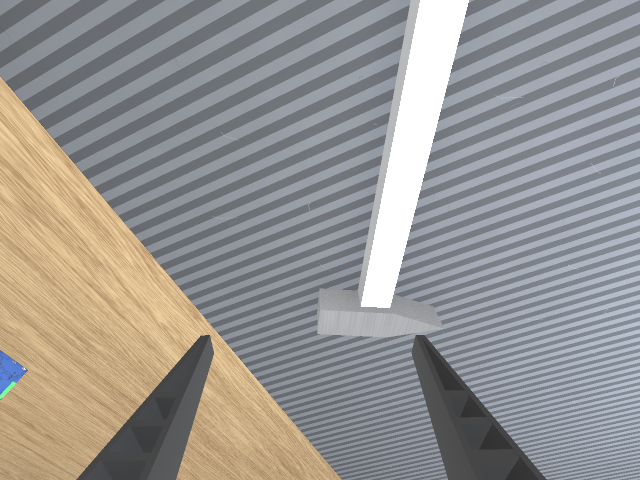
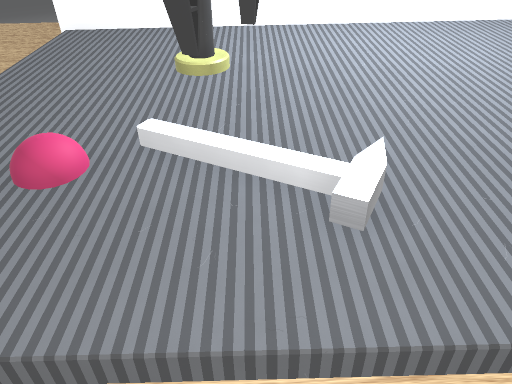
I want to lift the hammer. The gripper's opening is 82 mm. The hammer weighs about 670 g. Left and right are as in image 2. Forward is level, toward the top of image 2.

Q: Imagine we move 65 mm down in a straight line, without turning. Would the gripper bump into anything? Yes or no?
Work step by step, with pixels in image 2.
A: Path of the gripper's tip: (223, 37) to (228, 123)
Height above the table: 142 mm to 77 mm
Nothing is in the way.
Answer: No
